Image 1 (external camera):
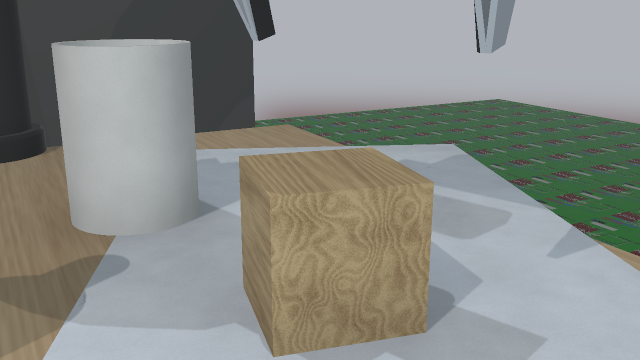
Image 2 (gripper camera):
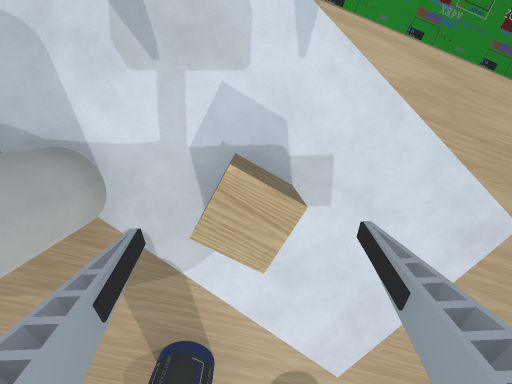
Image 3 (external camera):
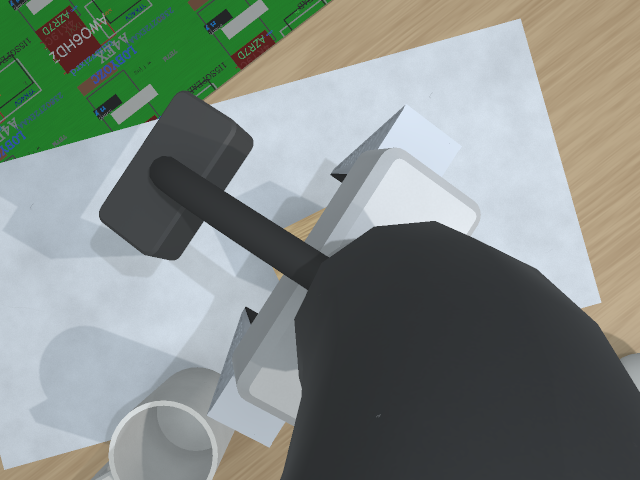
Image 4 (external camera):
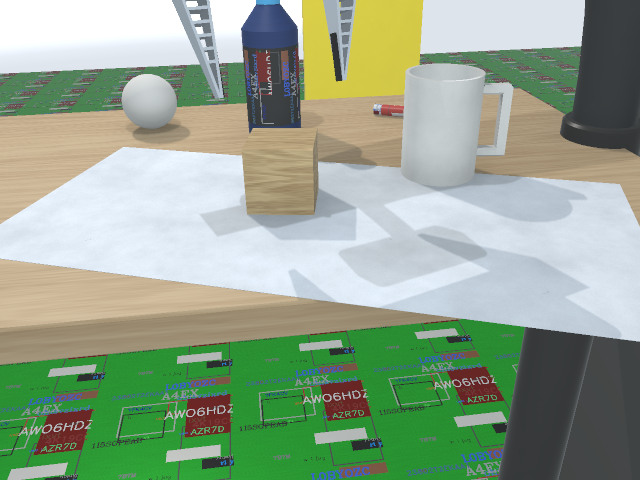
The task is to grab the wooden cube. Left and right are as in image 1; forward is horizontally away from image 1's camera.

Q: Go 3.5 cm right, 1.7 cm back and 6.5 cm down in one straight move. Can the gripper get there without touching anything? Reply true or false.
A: false
